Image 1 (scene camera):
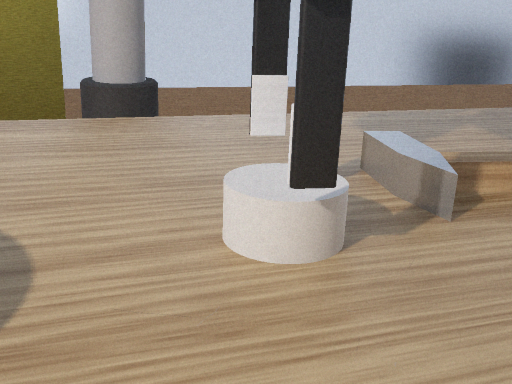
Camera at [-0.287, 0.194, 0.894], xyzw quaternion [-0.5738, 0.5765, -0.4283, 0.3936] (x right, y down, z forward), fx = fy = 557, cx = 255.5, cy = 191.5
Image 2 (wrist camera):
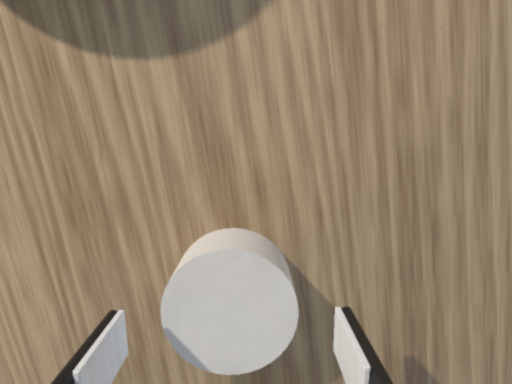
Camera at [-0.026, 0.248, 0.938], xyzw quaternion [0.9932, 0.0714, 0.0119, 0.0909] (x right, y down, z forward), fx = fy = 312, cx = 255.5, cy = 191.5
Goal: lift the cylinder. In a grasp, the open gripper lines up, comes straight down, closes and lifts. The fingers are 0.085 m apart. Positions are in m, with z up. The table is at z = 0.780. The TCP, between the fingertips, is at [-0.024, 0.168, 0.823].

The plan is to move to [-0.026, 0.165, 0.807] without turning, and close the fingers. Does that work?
Yes.

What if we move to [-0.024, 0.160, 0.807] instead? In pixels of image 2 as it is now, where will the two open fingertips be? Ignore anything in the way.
[138, 326] and [322, 323]
